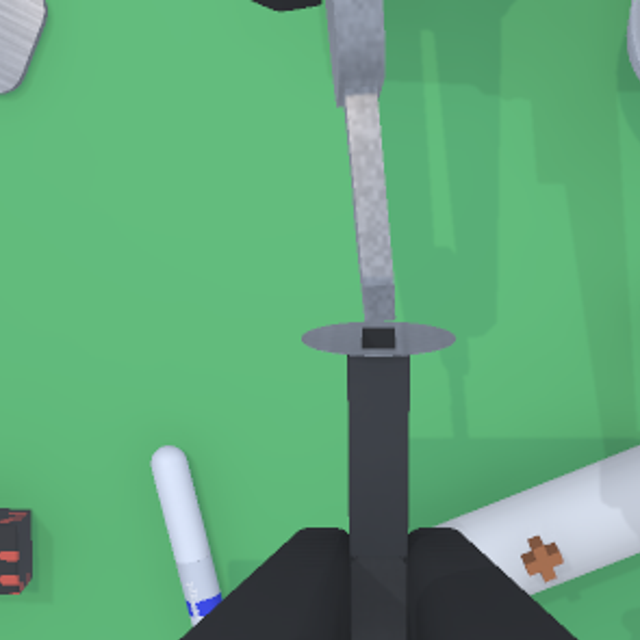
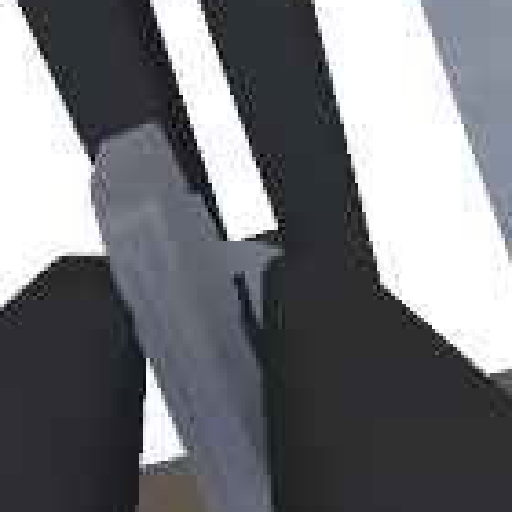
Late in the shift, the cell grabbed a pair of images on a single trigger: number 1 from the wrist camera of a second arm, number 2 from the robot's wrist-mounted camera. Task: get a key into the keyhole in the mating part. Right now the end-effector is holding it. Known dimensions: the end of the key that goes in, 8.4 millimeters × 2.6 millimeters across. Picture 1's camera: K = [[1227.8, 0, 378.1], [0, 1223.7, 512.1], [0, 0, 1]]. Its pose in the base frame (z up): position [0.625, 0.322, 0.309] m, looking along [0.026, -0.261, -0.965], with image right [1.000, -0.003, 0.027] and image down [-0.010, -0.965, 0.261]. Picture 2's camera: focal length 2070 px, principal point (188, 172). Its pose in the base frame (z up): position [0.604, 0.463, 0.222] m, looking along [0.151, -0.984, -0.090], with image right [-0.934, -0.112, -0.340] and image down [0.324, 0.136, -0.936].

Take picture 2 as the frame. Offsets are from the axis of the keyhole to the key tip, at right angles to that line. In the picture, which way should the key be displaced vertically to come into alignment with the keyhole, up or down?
Down
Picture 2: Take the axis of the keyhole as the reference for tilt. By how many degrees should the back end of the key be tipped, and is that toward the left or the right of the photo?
8°, toward the left.
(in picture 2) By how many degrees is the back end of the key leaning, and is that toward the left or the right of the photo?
8°, toward the right.
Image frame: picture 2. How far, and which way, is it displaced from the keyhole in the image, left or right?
2.5 mm left
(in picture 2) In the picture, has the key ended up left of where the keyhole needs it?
Yes
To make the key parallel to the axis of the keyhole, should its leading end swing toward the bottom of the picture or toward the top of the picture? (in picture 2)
down
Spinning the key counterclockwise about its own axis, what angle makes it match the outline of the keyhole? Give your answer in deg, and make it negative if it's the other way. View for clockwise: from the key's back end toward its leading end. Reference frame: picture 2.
-3
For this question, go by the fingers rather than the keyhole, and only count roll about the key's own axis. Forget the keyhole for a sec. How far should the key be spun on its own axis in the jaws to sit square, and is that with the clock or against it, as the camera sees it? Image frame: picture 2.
21 degrees with the clock
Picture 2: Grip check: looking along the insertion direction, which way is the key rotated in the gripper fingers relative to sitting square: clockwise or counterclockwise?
Counterclockwise
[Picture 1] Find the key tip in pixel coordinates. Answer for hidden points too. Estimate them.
(379, 320)
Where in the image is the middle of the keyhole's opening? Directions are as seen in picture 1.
(378, 338)
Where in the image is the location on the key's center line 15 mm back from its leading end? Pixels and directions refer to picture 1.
(363, 140)
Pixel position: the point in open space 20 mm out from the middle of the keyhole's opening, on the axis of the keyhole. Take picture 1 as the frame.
(378, 112)
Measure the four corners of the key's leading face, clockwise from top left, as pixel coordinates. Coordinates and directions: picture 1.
(364, 321), (393, 318), (395, 319), (365, 322)
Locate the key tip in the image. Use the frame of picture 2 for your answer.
(203, 242)
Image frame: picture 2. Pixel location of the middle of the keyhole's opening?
(240, 334)
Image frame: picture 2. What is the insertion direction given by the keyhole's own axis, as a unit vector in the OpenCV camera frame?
[0.15, -0.04, 0.99]
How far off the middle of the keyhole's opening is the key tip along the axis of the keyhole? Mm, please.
3.3 mm
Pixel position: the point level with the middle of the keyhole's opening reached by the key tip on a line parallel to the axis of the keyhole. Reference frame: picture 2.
(209, 238)
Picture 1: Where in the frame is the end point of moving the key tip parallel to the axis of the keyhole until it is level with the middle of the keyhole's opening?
(379, 357)
